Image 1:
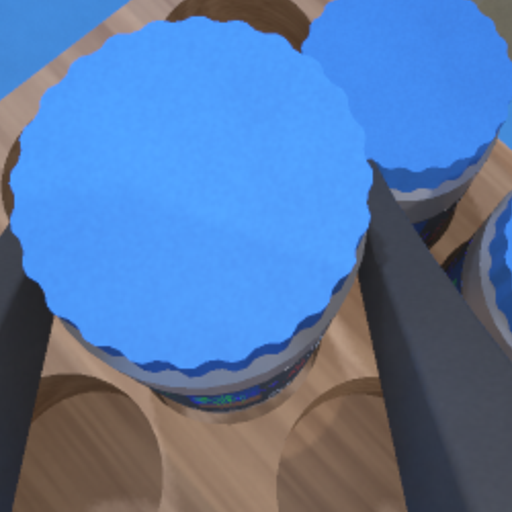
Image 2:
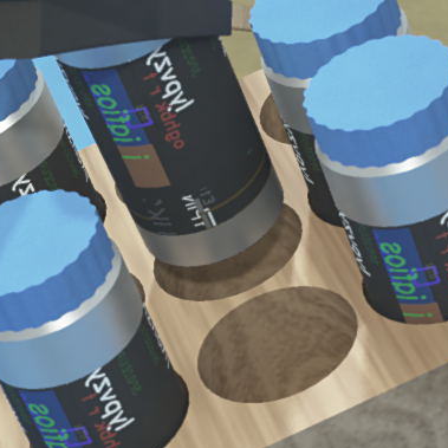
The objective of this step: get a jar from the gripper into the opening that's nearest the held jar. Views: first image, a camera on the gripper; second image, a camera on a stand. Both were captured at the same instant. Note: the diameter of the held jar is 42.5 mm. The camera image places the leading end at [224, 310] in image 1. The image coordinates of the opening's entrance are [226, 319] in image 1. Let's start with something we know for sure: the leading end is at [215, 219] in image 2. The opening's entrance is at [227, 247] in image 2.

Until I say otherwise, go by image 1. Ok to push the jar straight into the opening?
No. Swing the jar's back end 2.5 degrees toward the top of the picture, pivoting on its leading end. Then push it straight in.
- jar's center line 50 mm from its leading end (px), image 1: [214, 268]
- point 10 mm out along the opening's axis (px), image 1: [224, 311]
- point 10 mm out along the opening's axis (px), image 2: [216, 221]
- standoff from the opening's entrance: 10.9 mm
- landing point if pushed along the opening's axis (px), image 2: [227, 247]
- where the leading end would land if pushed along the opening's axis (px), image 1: [226, 319]
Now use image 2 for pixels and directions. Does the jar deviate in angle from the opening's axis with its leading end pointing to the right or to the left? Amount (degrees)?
right, 1.3 degrees
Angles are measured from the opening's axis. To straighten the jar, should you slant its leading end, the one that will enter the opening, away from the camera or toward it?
toward
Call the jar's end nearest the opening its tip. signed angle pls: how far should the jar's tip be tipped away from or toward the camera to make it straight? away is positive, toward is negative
-2.2°
